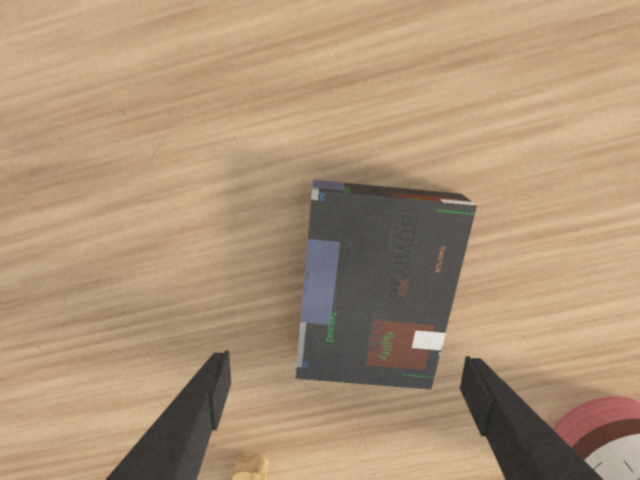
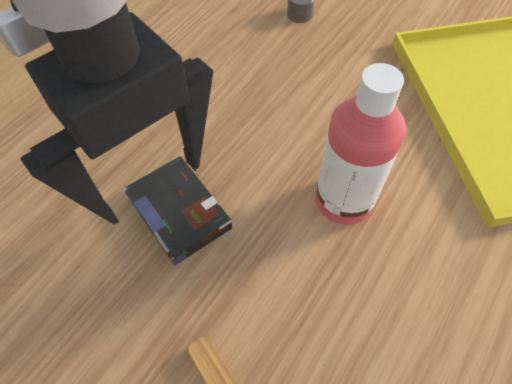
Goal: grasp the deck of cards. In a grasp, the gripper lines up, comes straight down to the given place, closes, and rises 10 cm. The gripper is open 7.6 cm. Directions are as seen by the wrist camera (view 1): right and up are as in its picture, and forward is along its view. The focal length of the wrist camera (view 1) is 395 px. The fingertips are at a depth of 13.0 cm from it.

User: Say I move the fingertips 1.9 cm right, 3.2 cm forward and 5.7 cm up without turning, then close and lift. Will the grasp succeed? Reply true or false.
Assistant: true
